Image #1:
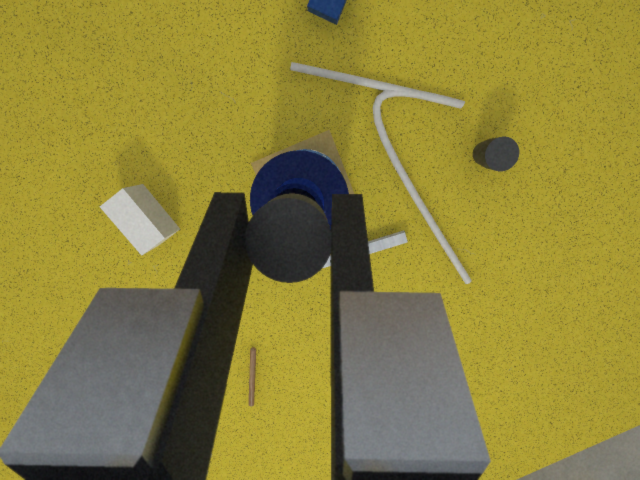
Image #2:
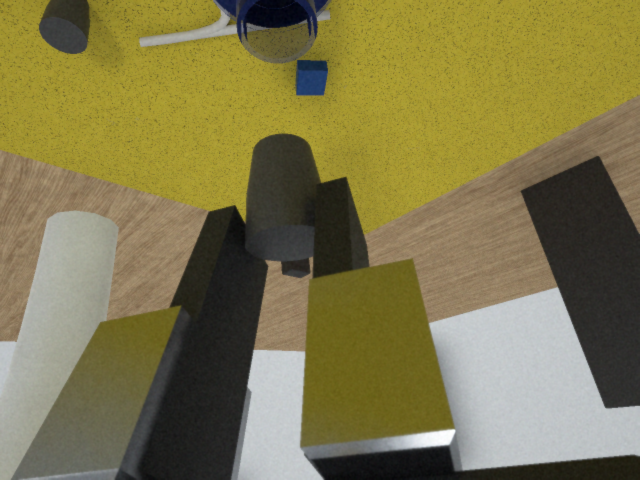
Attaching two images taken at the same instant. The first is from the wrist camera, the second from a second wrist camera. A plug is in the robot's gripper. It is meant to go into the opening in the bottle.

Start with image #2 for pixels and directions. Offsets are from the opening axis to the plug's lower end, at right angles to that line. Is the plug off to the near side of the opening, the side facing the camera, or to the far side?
far
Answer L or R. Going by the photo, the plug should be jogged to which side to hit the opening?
R
